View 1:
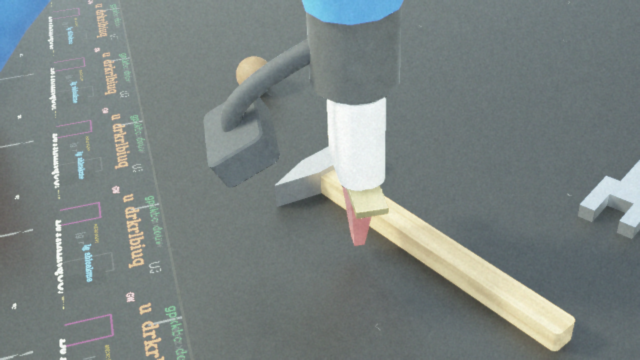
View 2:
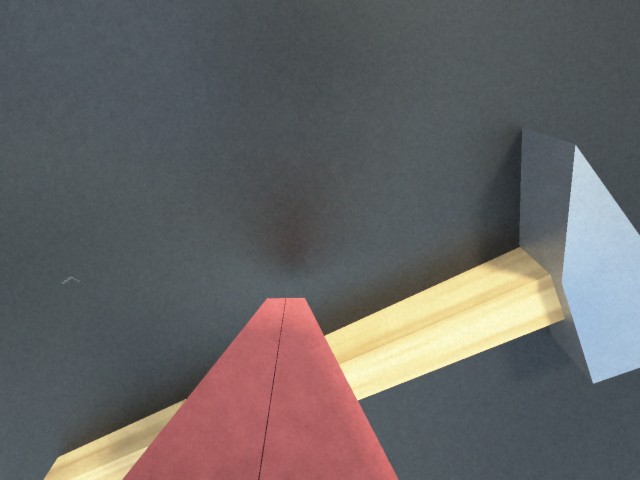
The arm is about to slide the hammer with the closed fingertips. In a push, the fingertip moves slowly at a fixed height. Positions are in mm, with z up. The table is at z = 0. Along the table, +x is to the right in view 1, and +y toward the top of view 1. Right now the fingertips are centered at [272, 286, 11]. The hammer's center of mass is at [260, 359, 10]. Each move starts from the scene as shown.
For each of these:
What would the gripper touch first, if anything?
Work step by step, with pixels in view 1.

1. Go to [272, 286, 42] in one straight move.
Path of the gripper's tip: [357, 240] to [357, 208]
Height above the table: 11 mm to 42 mm
Nothing is in the way.
Answer: Nothing

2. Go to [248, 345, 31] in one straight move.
Path of the gripper's tip: [357, 240] to [322, 170]
Height above the table: 11 mm to 31 mm
Nothing is in the way.
Answer: Nothing

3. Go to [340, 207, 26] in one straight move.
Path of the gripper's tip: [357, 240] to [470, 302]
Height above the table: 11 mm to 26 mm
Nothing is in the way.
Answer: Nothing
